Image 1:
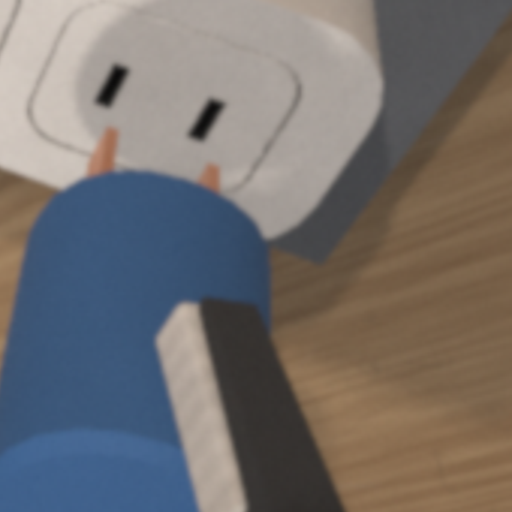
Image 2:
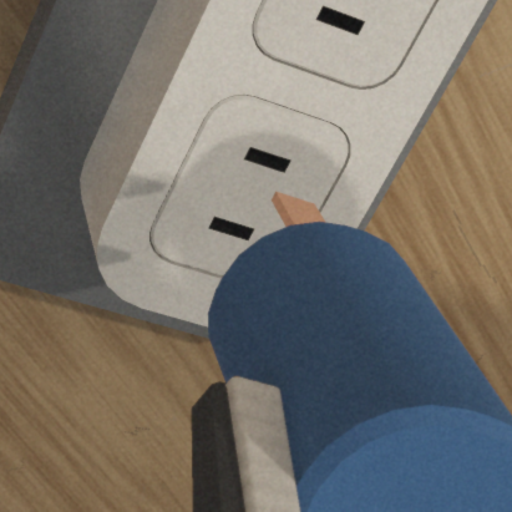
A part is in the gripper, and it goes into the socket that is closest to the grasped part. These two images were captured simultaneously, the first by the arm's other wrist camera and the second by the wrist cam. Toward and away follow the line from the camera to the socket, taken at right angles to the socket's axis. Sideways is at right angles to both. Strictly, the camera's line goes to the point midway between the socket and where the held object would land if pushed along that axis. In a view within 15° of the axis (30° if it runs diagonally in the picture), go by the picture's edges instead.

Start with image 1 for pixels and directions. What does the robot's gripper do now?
It's lined up and straight, so slide it straight in.
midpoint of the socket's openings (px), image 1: (158, 103)
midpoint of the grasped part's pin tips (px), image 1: (153, 162)
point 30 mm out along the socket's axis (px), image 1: (142, 263)
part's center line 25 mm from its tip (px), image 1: (138, 308)
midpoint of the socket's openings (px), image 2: (249, 194)
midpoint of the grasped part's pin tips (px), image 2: (272, 237)
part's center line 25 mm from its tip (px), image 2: (326, 341)
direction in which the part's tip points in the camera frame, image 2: [-0.12, -0.44, 0.89]
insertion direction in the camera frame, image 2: [-0.11, -0.44, 0.89]
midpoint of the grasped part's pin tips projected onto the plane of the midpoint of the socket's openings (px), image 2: (250, 195)
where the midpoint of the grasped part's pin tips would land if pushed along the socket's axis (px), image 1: (159, 101)
